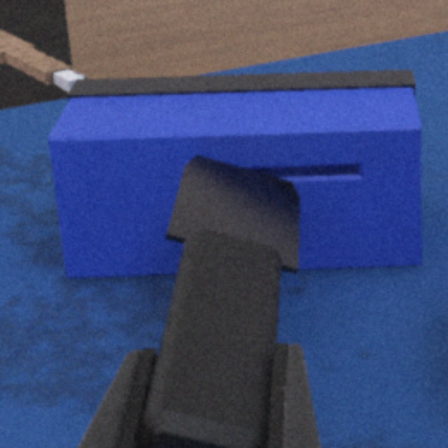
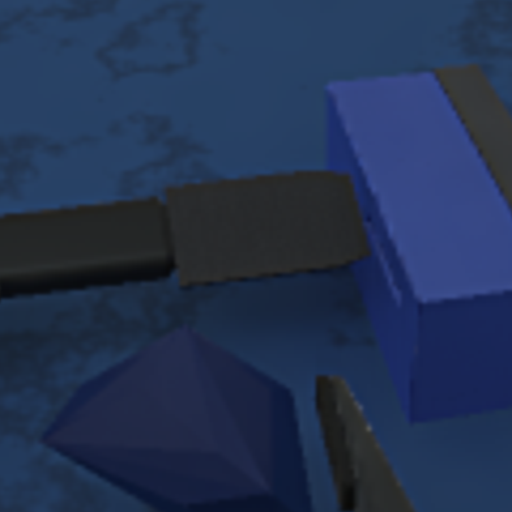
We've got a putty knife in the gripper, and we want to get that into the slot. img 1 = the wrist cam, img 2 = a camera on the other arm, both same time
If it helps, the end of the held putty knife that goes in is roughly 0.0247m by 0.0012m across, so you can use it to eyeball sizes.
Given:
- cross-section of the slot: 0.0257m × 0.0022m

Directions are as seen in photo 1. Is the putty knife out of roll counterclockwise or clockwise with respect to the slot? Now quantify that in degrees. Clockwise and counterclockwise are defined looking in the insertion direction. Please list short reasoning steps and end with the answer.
Across its leading end, its midline runs from [197, 156] to [289, 182]
Matched to the slot, that would run from [196, 170] to [291, 167]
So it's rolled about 19° clockwise
Answer: 19° clockwise

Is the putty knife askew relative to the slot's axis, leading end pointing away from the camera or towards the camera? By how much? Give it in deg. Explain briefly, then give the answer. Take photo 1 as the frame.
If it were straight, the putty knife would be seen about 23° from end-on
It's seen about 23° from end-on
Its tail end leans 23 - 23 = 0°
Answer: 0°

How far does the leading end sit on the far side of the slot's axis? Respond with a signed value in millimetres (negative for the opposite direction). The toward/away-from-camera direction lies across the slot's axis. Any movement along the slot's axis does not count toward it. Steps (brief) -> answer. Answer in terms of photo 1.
Photo 1: leading end at [244, 169], slot at [299, 173]
Photo 2: leading end at [360, 213], slot at [381, 254]
Let g be the gap along the axis, d the offset away from photo 1's camera, and s the offset to the right in photo 1
s ≈ -11.8 mm
In photo 1 it looks -0.5 mm out along the axis: 0.38 g + 0.92 d + 0.06 s = -0.5
In photo 2 it looks 3.3 mm out along the axis: 0.97 g + 0.17 d - 0.15 s = 3.3
Solving: g = 1.7 mm, d = -0.5 mm
Answer: -0.5

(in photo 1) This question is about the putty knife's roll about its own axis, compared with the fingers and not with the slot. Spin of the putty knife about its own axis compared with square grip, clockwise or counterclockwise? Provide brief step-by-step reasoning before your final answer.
Across its leading end, its midline runs from [197, 156] to [289, 182]
Square in the fingers, that would run from [196, 170] to [291, 167]
So it's rolled about 19° clockwise
Answer: clockwise

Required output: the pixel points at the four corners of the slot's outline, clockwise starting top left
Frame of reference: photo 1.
[239, 170], [358, 166], [359, 176], [239, 180]

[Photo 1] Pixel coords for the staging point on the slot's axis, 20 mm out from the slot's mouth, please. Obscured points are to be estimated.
[298, 211]

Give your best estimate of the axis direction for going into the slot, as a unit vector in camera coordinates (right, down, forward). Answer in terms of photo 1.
[-0.05, -0.38, 0.92]

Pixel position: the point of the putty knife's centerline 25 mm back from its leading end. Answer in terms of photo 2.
[244, 227]

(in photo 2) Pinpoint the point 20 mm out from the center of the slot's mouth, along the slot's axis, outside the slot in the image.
[286, 266]

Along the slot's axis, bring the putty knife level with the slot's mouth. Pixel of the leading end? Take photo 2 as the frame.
[368, 212]

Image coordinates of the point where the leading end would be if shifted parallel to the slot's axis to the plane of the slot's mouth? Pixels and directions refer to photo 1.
[244, 166]

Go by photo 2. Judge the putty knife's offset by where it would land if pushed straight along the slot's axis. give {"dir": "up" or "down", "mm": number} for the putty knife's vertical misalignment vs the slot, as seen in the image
{"dir": "up", "mm": 9.0}
